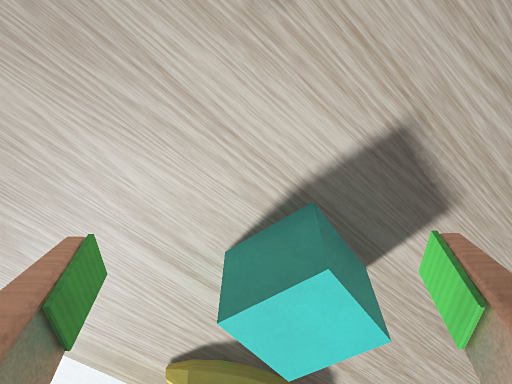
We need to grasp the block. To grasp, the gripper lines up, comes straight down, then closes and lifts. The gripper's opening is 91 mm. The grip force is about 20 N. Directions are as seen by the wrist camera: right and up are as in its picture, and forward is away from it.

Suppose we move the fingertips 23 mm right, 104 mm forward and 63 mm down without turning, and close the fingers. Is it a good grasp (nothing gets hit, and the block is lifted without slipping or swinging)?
No.

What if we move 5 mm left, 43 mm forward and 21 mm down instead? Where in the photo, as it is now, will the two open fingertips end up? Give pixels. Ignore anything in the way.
[134, 288] and [360, 286]

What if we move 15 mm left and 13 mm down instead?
[48, 299] and [369, 297]

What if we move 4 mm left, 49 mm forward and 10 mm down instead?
[142, 258] and [359, 256]

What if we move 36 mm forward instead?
[142, 237] and [380, 235]

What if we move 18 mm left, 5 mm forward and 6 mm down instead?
[48, 269] and [353, 266]

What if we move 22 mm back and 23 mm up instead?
[59, 168] and [470, 163]

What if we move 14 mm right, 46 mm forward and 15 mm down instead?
[183, 271] and [405, 270]
